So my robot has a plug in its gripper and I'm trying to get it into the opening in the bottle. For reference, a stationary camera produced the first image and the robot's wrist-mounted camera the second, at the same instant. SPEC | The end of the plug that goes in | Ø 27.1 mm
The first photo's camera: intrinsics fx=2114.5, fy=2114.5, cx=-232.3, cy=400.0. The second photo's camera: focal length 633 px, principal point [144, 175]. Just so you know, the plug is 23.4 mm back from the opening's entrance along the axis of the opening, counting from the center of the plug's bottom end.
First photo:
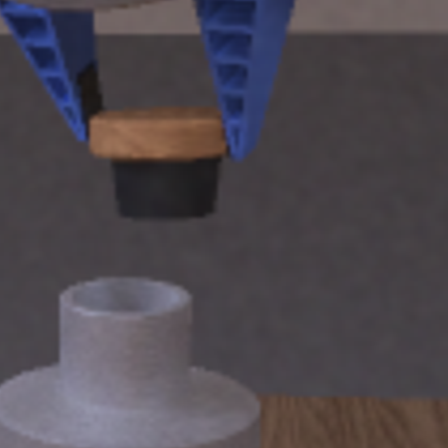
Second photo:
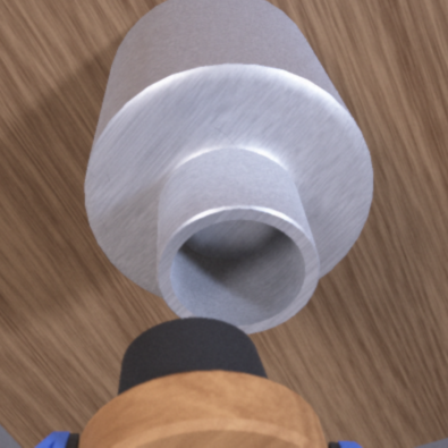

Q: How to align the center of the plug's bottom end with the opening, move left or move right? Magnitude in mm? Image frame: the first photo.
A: 9.9 mm left
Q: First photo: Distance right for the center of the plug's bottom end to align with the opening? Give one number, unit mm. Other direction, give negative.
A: -9.9
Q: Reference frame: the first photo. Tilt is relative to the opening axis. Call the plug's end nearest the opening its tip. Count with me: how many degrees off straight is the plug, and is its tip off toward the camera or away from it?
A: 6 degrees, toward the camera.
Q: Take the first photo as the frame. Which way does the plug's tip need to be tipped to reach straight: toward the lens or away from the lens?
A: Away from the lens, by 6°.
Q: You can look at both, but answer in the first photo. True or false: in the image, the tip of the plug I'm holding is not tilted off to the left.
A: True
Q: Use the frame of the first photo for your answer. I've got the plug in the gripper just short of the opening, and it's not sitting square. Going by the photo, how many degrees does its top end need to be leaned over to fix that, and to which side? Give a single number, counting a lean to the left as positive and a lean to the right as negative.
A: -2°
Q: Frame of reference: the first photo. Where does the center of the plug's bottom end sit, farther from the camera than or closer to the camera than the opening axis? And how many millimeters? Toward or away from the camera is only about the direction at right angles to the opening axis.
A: 3.4 mm closer
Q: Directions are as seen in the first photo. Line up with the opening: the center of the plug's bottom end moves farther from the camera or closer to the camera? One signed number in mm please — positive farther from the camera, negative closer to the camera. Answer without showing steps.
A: 3.4
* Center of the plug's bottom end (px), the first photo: [166, 212]
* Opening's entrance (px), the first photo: [125, 296]
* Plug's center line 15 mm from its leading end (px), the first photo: [165, 153]
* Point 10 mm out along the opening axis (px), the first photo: [126, 259]
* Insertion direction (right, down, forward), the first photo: [0.04, 0.94, 0.33]
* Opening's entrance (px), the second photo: [237, 275]
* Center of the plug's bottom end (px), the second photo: [189, 365]
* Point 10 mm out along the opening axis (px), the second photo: [242, 308]
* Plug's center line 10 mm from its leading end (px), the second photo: [195, 414]
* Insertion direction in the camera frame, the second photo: [0.04, -0.49, 0.87]
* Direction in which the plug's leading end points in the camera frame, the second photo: [-0.04, -0.56, 0.83]
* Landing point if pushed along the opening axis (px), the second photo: [187, 281]
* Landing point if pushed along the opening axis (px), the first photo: [164, 300]
